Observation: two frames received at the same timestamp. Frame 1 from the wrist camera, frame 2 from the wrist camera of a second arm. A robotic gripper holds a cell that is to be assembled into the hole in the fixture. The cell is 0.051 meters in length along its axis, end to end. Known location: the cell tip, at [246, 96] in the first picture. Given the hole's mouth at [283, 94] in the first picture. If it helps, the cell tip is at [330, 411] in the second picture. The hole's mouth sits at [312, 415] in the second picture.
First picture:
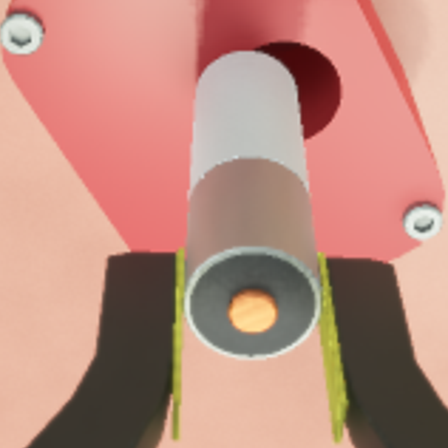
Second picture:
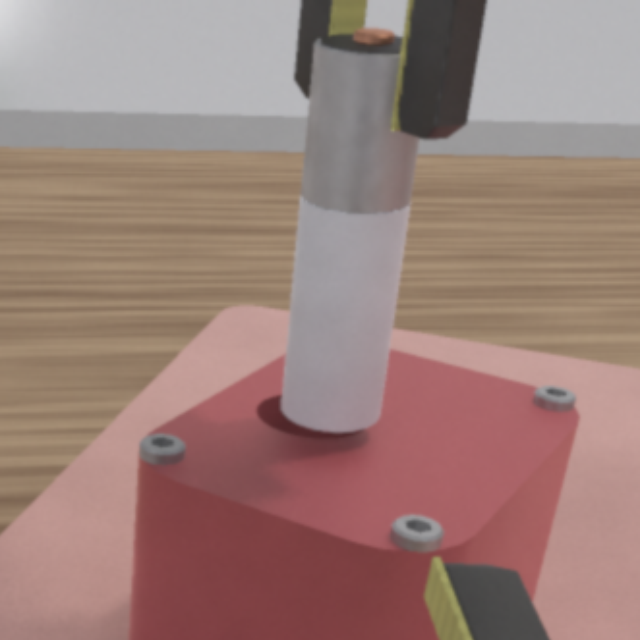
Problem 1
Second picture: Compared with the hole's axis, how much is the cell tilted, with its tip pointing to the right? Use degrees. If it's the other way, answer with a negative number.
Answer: +1

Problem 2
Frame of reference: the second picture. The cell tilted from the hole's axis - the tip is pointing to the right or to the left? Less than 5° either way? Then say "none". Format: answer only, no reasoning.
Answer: none
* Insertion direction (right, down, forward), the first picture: [-0.03, -0.59, 0.81]
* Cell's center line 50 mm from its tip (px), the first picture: [252, 307]

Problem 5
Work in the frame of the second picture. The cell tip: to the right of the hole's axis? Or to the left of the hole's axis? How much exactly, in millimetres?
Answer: Right, 2.5 mm

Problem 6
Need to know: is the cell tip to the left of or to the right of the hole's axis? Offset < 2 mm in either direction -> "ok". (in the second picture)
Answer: Right
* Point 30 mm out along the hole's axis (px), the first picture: [299, 210]
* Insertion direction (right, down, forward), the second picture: [-0.05, 0.86, 0.51]

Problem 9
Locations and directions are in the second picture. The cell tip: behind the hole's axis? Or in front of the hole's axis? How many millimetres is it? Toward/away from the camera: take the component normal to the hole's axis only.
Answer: In front, 5.0 mm

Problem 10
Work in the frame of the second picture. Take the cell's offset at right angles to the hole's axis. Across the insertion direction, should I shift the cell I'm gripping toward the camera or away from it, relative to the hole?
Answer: I should shift it away from the camera.

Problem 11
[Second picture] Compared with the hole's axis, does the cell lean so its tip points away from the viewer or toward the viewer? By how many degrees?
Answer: Away, 3°

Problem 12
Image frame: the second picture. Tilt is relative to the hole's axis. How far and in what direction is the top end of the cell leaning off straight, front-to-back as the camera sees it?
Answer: 3° toward the camera
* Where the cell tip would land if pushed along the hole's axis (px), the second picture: [327, 430]
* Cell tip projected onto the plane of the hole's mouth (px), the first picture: [245, 87]
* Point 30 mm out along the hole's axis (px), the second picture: [338, 214]
